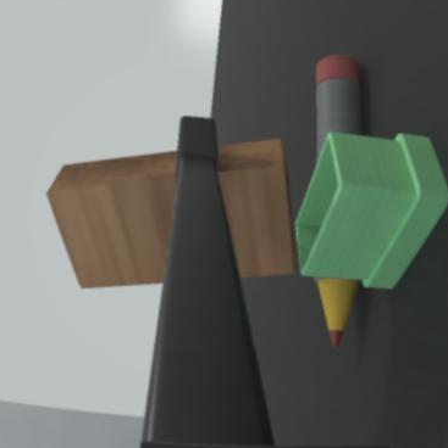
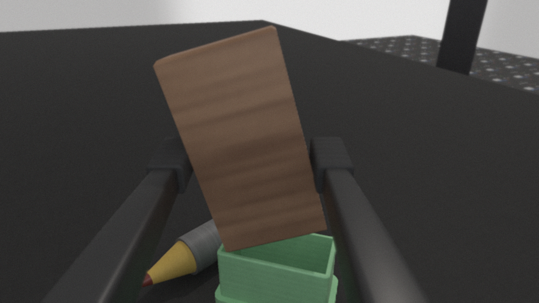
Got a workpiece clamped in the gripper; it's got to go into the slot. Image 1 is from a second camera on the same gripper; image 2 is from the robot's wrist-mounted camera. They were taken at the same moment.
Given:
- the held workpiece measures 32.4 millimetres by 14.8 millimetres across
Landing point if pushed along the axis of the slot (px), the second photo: (276,244)
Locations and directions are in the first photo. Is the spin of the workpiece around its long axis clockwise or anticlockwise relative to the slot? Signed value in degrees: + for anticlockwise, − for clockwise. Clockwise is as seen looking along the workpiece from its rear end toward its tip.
+17
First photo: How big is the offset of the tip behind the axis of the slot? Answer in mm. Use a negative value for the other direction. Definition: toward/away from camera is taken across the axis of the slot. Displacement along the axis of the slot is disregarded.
+1
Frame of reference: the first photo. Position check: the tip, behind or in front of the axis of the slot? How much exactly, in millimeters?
1 mm behind
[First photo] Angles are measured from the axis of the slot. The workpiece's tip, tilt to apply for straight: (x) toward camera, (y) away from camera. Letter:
y
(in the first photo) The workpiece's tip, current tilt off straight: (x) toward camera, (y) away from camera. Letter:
x
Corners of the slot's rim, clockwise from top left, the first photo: (328,136), (338,185), (301,271), (296,223)
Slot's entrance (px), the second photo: (278,244)
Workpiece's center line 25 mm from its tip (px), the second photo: (254,162)
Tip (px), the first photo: (291,206)
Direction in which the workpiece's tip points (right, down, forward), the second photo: [0.27, 0.90, 0.35]
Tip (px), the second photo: (276,229)
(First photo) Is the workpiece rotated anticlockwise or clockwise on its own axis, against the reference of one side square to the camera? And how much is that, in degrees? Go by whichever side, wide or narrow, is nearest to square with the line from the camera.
32° clockwise
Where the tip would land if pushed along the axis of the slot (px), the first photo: (314,208)
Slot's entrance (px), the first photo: (314,207)
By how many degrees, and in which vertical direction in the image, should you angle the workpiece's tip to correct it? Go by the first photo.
11° down
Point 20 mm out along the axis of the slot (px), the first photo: (239,200)
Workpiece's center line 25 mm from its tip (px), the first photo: (196,215)
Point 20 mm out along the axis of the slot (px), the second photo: (279,194)
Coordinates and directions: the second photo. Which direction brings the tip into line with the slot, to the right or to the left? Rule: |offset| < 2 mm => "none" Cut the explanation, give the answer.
none
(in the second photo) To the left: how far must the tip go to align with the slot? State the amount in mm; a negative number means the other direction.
-1
